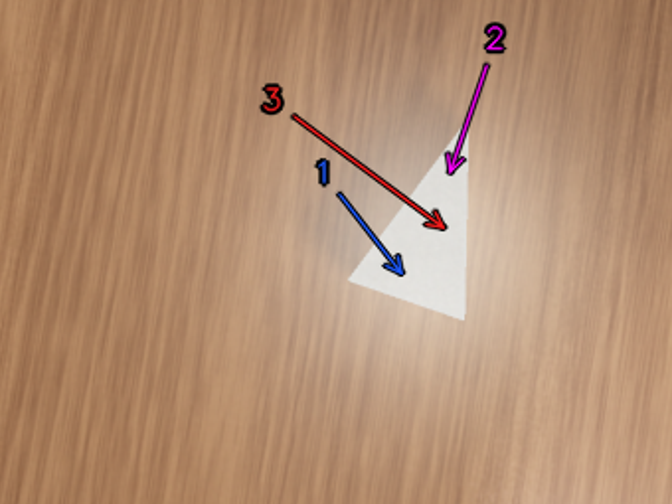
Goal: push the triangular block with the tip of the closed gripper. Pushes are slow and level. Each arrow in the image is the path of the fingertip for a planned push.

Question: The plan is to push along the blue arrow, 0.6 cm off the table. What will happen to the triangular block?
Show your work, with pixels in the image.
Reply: The push goes from (339, 194) to (401, 273).
In the image, it goes mostly down.
The center of mass is at (426, 240).
The push's line passes left of the center of mass.
Pushing down, left of the center of mass, turns it counterclockwise.
Answer: It slides, and turns counterclockwise by about 35° (seen from above).
